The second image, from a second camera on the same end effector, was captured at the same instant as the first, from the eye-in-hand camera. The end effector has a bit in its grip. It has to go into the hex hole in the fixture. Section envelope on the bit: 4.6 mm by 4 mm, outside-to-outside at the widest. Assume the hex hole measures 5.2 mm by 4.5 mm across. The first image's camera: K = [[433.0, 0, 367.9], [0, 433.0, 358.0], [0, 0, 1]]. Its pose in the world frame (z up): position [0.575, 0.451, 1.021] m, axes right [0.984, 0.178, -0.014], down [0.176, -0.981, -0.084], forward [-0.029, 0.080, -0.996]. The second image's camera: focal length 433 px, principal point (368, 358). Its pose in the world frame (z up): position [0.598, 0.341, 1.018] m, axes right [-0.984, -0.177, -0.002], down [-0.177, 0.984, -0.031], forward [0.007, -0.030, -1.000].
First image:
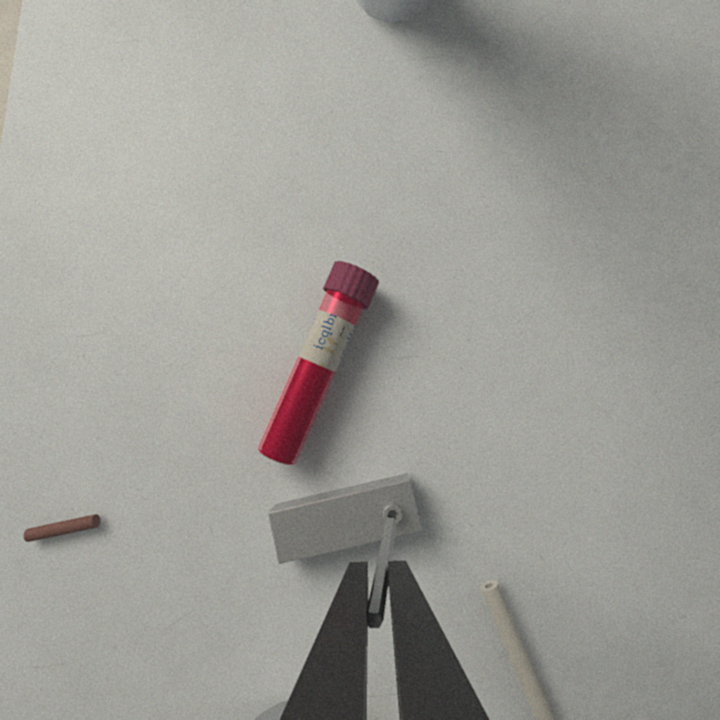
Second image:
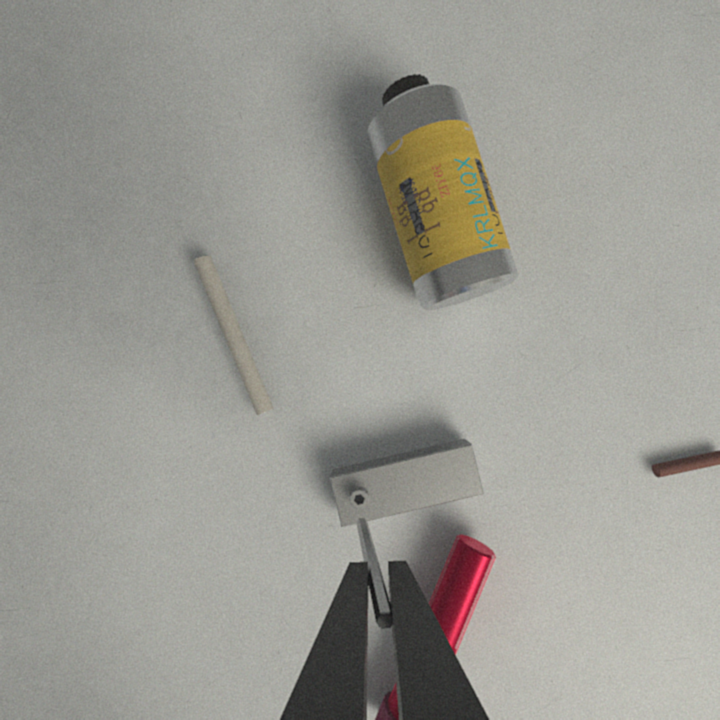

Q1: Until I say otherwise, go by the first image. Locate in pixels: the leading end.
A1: (390, 522)
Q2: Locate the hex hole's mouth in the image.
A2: (392, 515)
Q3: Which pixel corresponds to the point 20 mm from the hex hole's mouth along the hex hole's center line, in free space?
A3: (394, 528)
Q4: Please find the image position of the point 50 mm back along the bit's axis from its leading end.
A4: (381, 578)
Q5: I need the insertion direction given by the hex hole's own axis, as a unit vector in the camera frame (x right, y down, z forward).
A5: [0.01, 0.08, 1.00]
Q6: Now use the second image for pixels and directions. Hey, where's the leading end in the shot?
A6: (361, 522)
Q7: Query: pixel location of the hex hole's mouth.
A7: (359, 499)
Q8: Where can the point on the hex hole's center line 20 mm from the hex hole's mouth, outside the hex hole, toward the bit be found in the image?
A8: (358, 513)
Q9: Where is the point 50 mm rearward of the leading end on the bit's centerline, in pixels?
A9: (375, 578)
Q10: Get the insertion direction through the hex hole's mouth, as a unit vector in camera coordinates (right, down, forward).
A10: [0.00, 0.03, 1.00]
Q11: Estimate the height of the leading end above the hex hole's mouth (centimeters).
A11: 2.2 cm
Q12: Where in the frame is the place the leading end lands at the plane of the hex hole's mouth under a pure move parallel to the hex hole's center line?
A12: (362, 505)
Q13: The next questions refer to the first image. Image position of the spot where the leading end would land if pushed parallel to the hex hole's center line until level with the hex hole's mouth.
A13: (389, 508)
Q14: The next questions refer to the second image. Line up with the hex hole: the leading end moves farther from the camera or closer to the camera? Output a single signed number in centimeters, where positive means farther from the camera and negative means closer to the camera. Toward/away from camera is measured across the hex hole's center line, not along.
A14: -0.3
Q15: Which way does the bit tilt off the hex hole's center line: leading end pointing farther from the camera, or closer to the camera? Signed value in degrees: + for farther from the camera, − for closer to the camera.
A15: 1.8
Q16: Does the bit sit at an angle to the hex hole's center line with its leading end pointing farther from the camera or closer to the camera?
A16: Farther
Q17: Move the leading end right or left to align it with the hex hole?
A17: Left
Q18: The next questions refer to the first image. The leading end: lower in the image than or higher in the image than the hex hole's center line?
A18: Higher
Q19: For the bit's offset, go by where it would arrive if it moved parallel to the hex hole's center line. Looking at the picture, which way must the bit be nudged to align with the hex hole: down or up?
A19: Down
